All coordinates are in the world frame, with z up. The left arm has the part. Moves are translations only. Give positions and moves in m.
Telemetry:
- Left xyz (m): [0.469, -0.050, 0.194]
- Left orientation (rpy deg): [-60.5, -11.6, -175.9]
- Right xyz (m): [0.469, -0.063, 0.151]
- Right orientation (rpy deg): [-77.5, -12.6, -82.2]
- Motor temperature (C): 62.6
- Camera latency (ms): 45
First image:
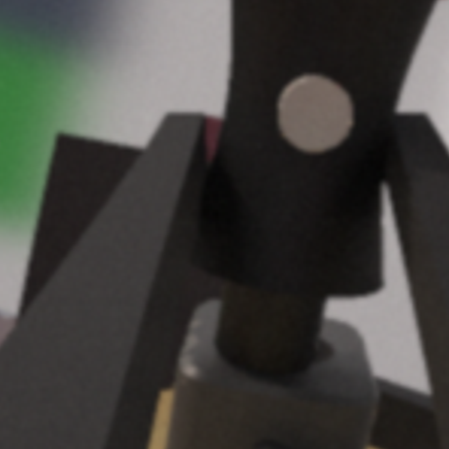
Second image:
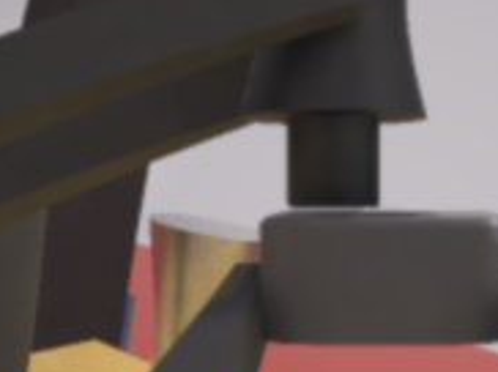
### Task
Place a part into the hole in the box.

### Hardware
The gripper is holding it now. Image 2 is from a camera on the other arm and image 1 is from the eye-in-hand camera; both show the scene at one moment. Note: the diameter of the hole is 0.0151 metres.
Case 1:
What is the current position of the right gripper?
[0.469, -0.063, 0.151]
